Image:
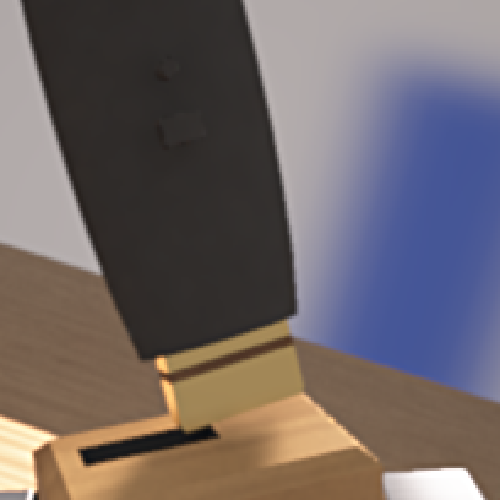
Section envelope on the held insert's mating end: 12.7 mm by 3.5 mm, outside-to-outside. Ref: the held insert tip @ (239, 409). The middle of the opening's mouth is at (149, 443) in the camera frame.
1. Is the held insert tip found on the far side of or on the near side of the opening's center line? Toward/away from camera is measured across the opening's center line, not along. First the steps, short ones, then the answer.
Tip at (239, 409), opening at (149, 443)
Gap along the axis ≈ 1.2 mm
Pushed straight in, it lands at (240, 420)
Its miss has a component of 14.9 px to the far side
Scale that way ≈ 4.79 px/mm
Offset = 14.9 / 4.79 = 3.1 mm
Final answer: far side
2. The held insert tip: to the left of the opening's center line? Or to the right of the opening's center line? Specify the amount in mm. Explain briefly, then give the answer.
Tip at (239, 409), opening at (149, 443)
Gap along the axis ≈ 1.2 mm
Pushed straight in, it lands at (240, 420)
Its miss has a component of 92.8 px right
Scale that way ≈ 10.47 px/mm
Offset = 92.8 / 10.47 = 8.9 mm
Final answer: right, 8.9 mm
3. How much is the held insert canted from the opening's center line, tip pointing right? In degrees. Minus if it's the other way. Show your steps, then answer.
Tip at (239, 409)
30 mm back along its center line: (161, 105)
If it were straight, that would be at (221, 96)
The difference has a component of 58.8 px left
At about 11.0 px/mm, that's 58.8 / 11.0 = 5.3 mm
Its rear end leans asin(5.3 / 30) = 10° that way, so its tip points right
Final answer: +10
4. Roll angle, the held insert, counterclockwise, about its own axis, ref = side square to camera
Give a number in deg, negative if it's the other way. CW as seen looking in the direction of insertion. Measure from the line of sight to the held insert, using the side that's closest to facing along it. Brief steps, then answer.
Across its tip, its midline runs from (181, 428) to (295, 390)
Square to the camera, that would run from (179, 424) to (299, 393)
So it's rolled about 16° counterclockwise
Final answer: +16
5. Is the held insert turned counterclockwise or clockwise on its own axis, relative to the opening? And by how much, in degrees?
0 degrees
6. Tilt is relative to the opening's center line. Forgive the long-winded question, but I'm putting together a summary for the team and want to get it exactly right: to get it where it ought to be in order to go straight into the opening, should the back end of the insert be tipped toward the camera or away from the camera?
Toward
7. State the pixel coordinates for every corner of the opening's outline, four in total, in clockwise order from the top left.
(76, 448), (207, 420), (221, 437), (84, 467)
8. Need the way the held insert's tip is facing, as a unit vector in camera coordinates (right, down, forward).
[0.25, 0.96, 0.09]
